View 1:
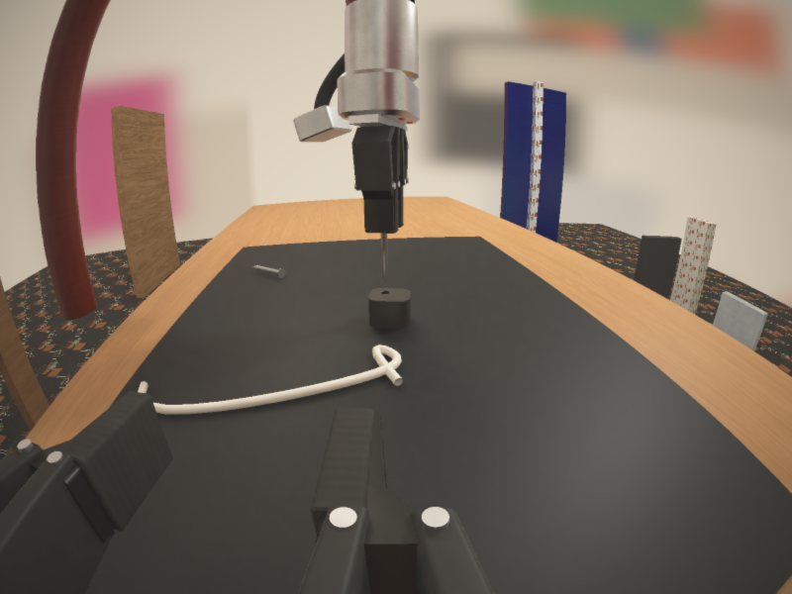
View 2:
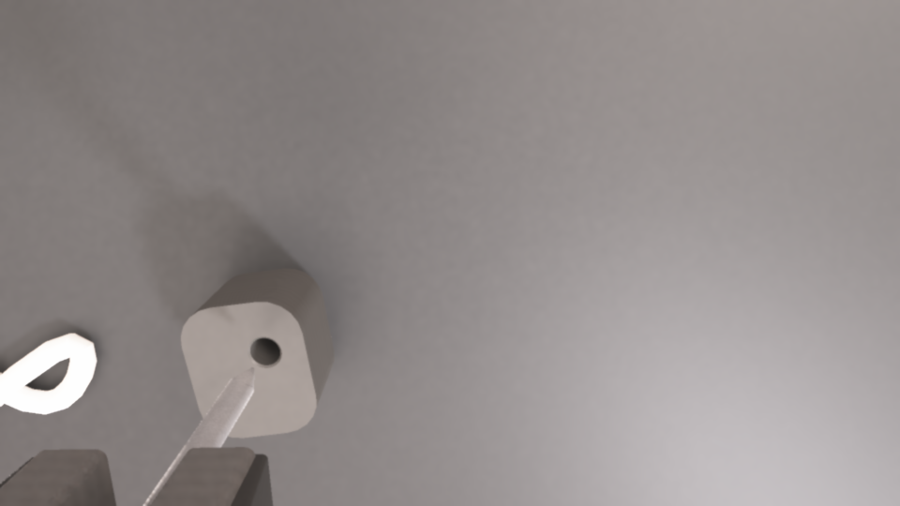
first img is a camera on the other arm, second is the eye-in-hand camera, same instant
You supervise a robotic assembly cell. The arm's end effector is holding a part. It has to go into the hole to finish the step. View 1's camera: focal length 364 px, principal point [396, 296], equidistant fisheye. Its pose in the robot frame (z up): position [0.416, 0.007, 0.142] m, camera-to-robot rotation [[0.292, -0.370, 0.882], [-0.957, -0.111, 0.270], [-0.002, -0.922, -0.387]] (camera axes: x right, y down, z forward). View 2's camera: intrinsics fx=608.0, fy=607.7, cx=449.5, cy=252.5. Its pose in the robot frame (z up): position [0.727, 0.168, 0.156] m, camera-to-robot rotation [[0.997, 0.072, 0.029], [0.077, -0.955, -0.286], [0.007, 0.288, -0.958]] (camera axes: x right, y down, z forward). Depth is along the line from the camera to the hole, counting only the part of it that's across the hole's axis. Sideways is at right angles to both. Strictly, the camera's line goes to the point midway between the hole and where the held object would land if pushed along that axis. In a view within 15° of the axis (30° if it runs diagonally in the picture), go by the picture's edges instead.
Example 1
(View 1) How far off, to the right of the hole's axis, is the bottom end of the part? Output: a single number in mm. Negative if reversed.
-0.4
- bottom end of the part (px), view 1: [384, 282]
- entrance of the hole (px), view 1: [385, 292]
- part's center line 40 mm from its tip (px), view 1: [383, 236]
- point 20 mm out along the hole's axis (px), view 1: [384, 270]
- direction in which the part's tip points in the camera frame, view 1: [0.00, 0.92, 0.39]
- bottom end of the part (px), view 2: [252, 369]
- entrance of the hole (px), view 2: [264, 352]
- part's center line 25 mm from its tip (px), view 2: [211, 433]
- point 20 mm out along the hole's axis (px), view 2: [236, 395]
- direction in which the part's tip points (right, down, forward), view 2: [-0.01, -0.29, 0.96]
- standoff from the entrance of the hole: 9.0 mm
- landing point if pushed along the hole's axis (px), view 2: [264, 351]
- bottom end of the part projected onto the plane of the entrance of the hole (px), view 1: [384, 292]
